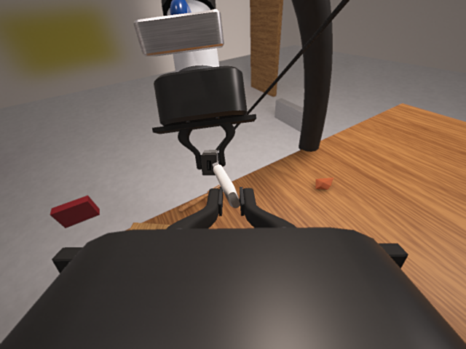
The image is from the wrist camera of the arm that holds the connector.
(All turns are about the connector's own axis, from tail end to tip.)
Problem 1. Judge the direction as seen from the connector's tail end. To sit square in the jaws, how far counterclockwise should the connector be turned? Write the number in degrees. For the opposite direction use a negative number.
-20

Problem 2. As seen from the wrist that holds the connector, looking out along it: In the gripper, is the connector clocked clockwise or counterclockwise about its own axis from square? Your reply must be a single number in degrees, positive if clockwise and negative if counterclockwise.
-20

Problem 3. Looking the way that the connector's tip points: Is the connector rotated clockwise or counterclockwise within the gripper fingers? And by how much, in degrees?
20° counterclockwise
